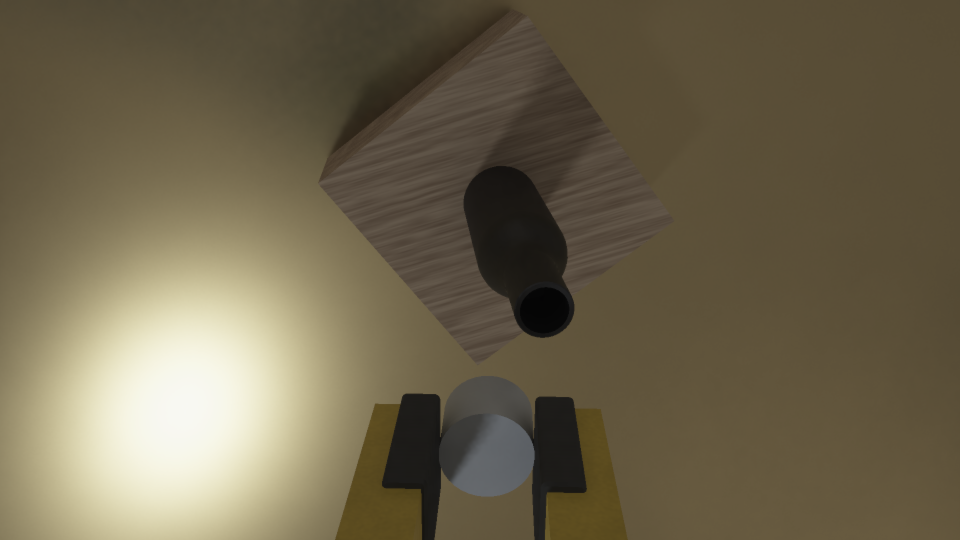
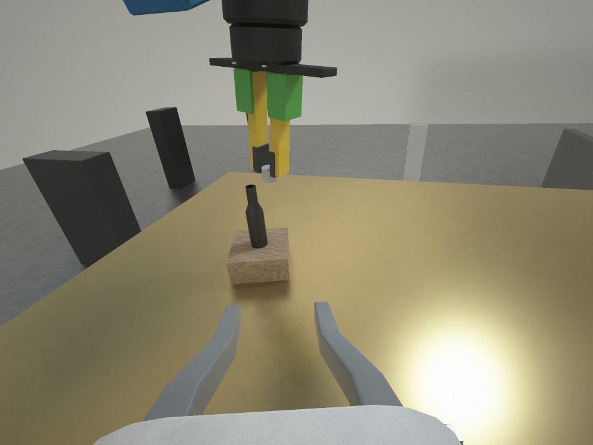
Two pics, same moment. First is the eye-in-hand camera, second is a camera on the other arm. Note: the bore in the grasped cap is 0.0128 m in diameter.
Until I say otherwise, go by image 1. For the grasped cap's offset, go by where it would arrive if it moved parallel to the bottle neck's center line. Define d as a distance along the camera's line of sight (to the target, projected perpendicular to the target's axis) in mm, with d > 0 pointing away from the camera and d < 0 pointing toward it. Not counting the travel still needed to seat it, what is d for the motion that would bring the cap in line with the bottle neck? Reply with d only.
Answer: -16.6

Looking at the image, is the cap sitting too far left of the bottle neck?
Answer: Yes

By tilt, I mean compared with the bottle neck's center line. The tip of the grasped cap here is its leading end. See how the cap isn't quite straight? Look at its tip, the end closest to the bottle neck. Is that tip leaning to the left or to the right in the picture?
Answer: Right
